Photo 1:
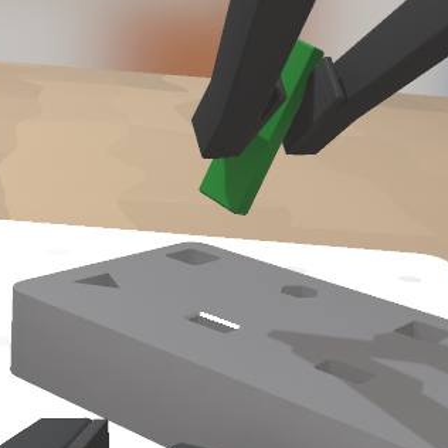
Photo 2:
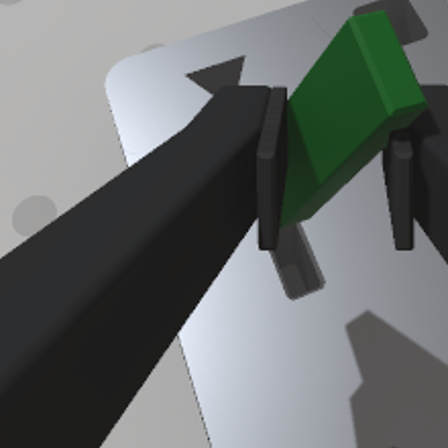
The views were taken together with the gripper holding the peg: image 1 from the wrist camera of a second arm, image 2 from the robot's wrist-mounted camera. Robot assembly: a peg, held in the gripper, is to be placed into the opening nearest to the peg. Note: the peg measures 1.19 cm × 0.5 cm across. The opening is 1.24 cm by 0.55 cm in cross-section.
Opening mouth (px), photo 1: (211, 322)
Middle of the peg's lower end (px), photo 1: (221, 203)
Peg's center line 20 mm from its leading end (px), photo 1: (259, 124)
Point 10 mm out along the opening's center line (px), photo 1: (215, 282)
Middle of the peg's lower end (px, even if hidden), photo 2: (279, 183)
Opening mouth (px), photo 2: (292, 256)
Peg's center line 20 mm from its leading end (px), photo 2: (326, 131)
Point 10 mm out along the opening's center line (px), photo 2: (292, 229)
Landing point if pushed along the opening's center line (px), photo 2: (283, 272)
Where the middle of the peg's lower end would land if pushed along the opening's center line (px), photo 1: (211, 326)
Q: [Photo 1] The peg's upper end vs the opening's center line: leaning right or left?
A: Right
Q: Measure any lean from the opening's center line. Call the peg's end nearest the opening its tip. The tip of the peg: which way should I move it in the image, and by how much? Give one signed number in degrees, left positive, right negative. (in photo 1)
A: -20°
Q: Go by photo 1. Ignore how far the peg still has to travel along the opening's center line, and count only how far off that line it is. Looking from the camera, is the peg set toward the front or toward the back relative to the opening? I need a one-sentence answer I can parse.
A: It is set toward the front.
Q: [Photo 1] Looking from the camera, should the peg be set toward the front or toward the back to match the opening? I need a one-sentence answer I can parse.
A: It should be set toward the back.
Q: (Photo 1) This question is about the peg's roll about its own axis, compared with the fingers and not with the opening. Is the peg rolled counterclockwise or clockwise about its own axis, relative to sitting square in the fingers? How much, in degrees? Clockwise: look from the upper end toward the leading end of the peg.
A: 22 deg counterclockwise
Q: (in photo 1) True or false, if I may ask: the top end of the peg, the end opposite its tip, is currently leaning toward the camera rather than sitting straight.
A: False
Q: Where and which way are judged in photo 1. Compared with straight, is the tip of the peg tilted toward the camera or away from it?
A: The tip is tilted 2° toward the camera.
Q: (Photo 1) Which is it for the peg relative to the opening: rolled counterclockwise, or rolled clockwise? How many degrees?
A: 1 deg counterclockwise
